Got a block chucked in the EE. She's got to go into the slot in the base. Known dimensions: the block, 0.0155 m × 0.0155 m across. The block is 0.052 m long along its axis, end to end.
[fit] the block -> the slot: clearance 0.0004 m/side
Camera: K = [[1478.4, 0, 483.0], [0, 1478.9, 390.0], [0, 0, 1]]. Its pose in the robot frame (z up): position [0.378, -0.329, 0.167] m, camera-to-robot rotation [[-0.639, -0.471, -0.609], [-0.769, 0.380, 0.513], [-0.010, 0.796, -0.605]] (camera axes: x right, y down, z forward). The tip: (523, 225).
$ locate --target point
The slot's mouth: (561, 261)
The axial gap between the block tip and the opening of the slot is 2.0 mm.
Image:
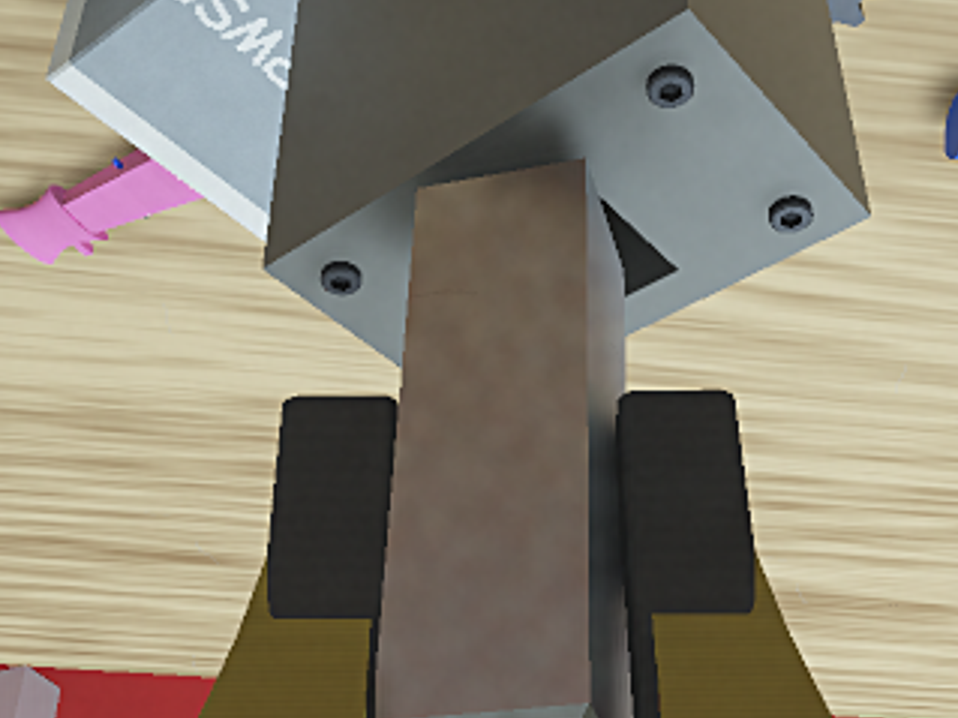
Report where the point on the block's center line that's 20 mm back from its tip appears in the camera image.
(518, 402)
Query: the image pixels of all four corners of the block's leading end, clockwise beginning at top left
(427, 186), (580, 159), (615, 261), (472, 285)
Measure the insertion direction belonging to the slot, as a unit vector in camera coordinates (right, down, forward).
[0.01, -0.80, 0.61]
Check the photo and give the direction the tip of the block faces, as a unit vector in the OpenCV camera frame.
[0.04, -0.81, 0.58]
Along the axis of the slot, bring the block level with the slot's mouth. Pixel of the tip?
(523, 209)
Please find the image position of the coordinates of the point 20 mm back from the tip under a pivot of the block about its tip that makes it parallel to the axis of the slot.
(525, 398)
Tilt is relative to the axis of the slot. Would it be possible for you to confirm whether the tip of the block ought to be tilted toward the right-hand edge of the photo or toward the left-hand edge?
It ought to be tilted toward the left-hand edge.
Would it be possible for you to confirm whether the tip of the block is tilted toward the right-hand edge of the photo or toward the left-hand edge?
It is tilted toward the right-hand edge.
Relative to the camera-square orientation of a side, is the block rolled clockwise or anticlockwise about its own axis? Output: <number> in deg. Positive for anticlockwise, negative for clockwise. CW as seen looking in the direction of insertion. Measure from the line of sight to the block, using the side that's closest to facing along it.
16
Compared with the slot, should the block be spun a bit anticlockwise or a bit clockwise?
anticlockwise
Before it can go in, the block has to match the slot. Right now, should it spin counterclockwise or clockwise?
counterclockwise
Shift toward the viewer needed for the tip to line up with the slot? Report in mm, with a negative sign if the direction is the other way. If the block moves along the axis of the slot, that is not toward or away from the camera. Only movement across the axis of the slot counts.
-7
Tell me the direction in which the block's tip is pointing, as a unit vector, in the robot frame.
[0.00, -0.04, -1.00]
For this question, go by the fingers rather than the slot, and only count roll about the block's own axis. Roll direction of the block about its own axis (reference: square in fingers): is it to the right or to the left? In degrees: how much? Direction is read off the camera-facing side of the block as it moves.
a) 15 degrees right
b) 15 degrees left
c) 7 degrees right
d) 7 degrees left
b
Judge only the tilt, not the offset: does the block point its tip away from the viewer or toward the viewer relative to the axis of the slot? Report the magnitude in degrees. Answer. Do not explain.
1 degree toward
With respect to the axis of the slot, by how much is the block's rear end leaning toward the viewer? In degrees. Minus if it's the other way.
-1
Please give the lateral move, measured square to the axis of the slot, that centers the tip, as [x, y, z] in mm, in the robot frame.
[-8.0, 1.6, 0.0]
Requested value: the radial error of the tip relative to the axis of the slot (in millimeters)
8
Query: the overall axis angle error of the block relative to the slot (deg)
2
